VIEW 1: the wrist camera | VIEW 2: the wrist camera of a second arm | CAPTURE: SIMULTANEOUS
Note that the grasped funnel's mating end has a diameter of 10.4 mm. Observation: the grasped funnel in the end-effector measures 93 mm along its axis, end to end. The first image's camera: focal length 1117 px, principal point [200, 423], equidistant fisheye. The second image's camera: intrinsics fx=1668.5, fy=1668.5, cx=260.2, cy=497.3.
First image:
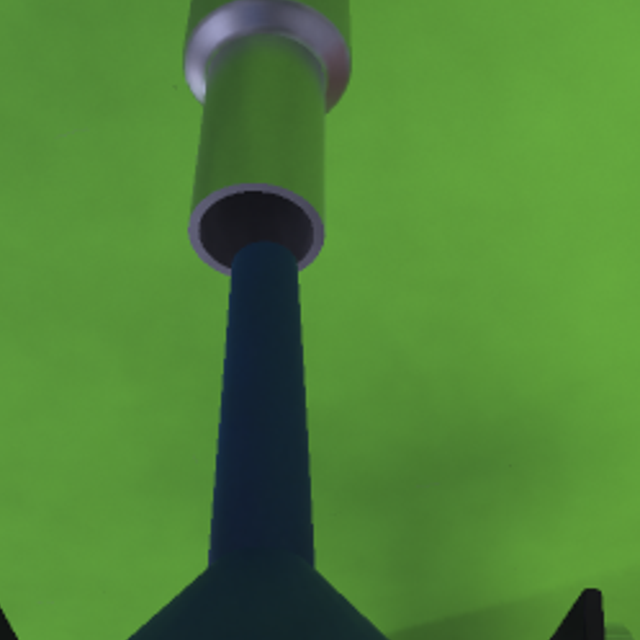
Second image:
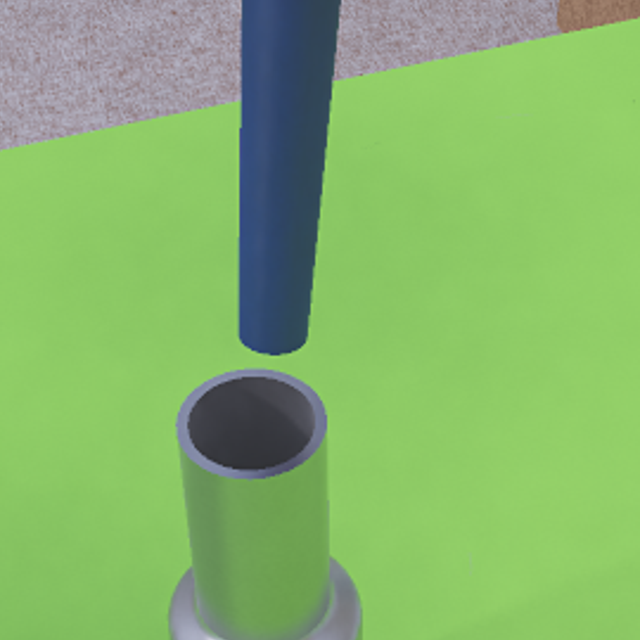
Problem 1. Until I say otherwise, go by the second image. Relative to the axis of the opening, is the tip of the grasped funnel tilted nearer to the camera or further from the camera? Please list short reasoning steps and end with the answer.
If it were straight, the grasped funnel would be seen about 46° from end-on
It's seen about 53° from end-on
Its back end leans 53 - 46 = 7° further from the camera, so its tip points nearer to the camera
So: nearer

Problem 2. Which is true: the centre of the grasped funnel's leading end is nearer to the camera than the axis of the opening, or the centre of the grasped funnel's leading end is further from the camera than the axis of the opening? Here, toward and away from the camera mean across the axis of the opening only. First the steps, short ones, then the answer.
The second image: tip at [272, 333], opening at [251, 422]
The first image: tip at [264, 268], opening at [256, 234]
Let g be the gap along the axis, d the offset away from the second image's camera, and s the offset to the right in the second image
s ≈ 3.2 mm
In the second image it looks 10.2 mm out along the axis: 0.68 g + 0.73 d - 0.01 s = 10.2
In the first image it looks 4.2 mm out along the axis: 0.7 g - 0.65 d - 0.3 s = 4.2
Solving: g = 10.9 mm, d = 3.8 mm
So: further
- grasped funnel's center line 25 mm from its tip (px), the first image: [263, 409]
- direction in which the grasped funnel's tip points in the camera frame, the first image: [0.05, -0.71, 0.70]
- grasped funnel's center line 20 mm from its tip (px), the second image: [280, 187]
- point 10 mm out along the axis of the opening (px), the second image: [247, 364]
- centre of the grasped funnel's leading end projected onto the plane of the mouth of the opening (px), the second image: [276, 398]
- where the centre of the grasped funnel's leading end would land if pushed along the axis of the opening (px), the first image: [267, 208]

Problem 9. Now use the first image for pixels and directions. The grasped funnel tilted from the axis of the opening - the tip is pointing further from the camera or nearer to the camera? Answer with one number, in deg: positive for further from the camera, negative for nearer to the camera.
+8

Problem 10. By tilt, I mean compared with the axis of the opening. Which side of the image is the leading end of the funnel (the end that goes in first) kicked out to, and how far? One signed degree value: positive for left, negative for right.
2°
